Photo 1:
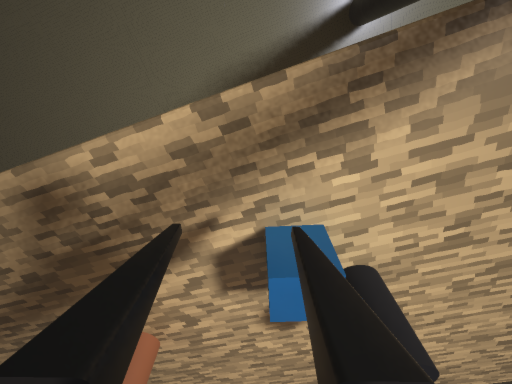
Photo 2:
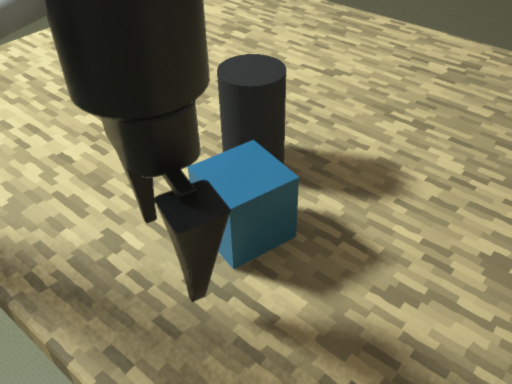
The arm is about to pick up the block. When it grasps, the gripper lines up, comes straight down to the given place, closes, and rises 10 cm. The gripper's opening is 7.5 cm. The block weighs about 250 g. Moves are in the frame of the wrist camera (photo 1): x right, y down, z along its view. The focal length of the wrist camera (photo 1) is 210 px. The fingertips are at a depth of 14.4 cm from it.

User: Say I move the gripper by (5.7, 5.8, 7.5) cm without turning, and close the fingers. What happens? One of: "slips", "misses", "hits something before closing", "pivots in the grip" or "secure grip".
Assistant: secure grip

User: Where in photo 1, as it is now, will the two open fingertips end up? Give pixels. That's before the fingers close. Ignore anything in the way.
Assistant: (262, 271) and (333, 272)

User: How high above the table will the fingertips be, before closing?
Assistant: 3.5 cm

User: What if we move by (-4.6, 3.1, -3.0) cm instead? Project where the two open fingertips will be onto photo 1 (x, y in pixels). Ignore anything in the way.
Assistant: (76, 296) and (216, 298)

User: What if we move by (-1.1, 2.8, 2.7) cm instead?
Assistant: (179, 256) and (272, 258)
